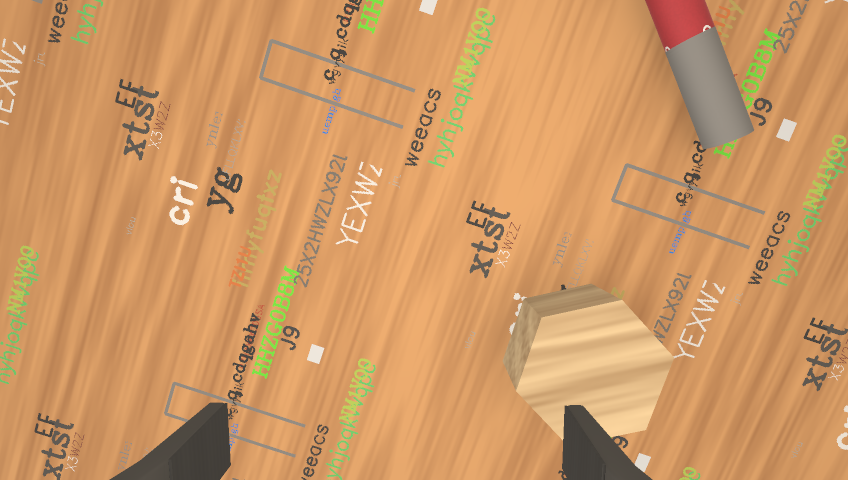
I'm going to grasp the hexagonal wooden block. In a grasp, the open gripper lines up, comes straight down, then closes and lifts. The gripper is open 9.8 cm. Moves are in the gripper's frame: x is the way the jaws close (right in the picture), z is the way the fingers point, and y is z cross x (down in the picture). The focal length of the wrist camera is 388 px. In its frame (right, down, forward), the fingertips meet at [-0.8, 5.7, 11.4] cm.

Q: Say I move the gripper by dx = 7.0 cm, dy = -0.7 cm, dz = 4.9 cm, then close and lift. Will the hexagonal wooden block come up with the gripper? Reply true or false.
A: true

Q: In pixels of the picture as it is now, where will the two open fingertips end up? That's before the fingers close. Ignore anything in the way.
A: [455, 348] and [694, 350]

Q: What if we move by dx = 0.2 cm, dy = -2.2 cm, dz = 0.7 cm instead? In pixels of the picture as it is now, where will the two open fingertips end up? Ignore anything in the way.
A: [244, 353] and [565, 355]

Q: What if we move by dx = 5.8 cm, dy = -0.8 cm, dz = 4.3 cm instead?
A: [427, 352] and [674, 353]
